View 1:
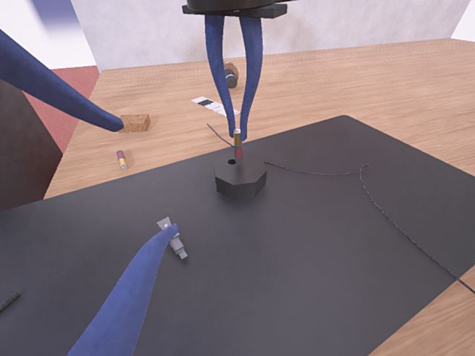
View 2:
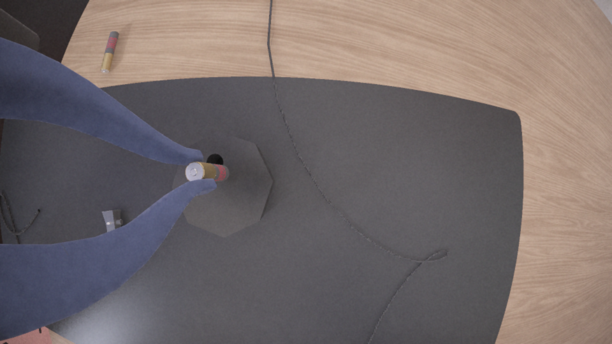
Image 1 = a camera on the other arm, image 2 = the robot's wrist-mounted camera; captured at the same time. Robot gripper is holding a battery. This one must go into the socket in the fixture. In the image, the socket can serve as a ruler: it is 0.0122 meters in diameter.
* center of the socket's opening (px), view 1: (232, 161)
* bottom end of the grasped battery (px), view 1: (238, 159)
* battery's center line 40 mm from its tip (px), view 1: (237, 133)
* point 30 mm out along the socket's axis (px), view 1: (231, 142)
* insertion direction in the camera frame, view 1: [0.01, 0.75, 0.66]
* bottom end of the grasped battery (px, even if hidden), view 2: (221, 173)
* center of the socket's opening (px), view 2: (214, 162)
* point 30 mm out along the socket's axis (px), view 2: (199, 158)
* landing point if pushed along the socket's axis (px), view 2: (223, 173)
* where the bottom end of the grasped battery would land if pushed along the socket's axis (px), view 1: (238, 163)

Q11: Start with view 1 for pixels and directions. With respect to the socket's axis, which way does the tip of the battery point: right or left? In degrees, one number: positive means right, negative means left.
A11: +2

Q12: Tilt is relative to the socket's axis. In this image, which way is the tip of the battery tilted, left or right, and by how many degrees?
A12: Right, 2 degrees

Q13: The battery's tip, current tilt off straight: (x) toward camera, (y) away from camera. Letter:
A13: y

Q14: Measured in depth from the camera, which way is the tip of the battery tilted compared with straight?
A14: Away from the camera

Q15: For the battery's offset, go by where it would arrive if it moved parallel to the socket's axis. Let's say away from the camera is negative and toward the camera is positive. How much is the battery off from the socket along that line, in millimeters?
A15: +3.4 mm

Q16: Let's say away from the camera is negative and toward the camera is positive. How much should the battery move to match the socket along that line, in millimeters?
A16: -3.4 mm

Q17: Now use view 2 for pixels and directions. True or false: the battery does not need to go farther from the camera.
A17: False

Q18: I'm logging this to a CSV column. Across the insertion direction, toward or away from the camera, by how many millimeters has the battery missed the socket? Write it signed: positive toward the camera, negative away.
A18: 7.6

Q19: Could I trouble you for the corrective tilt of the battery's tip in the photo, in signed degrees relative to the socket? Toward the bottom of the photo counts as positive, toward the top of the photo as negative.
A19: +2°

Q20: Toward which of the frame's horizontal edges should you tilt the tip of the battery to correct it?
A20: Toward the bottom edge
